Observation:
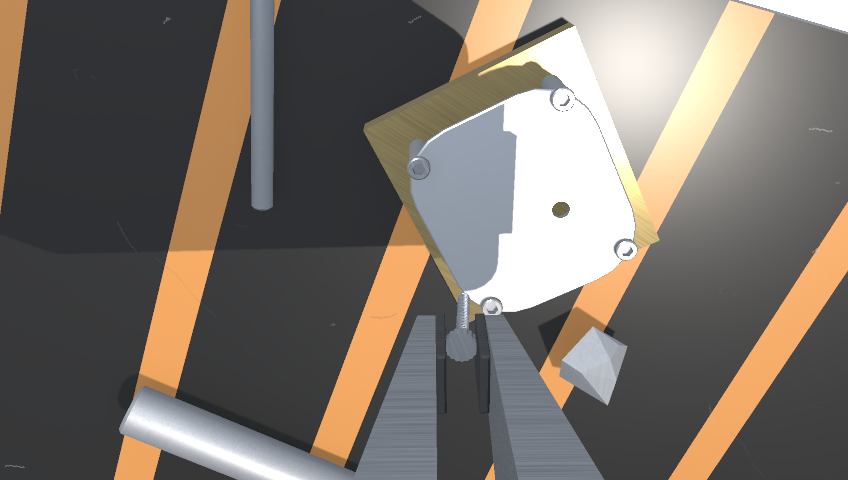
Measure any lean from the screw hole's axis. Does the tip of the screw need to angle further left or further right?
Further left
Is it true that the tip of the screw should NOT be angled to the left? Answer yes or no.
no
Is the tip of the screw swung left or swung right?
It's swung right.
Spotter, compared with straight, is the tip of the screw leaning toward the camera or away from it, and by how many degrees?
Away from the camera, 4°
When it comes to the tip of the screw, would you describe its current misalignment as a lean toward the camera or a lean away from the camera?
Away
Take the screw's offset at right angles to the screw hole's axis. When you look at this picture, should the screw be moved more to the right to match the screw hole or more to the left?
right
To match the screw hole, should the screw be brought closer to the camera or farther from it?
Closer
